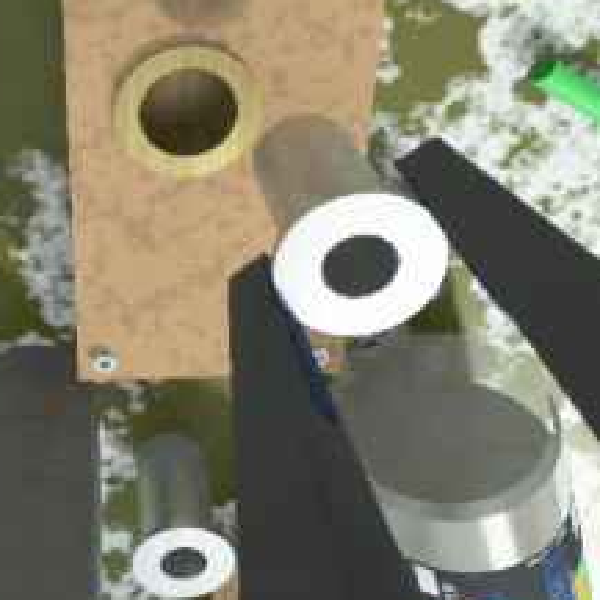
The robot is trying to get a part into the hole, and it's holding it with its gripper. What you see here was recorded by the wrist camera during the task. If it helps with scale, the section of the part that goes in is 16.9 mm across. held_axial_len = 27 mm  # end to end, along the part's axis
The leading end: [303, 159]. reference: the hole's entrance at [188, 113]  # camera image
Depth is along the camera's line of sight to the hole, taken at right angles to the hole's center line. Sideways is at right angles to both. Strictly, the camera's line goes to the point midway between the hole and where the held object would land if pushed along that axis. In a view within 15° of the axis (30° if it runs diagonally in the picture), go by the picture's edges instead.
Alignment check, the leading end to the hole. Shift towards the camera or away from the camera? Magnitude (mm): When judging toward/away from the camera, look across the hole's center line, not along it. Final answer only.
towards, 8.3 mm
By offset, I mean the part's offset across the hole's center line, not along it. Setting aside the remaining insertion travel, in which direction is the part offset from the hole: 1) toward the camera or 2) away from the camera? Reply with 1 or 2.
2
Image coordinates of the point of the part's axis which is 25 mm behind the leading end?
[354, 255]
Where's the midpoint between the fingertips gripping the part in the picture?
[334, 215]
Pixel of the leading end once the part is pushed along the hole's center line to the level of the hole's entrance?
[282, 120]
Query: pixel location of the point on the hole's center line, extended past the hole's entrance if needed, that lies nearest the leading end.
[200, 152]
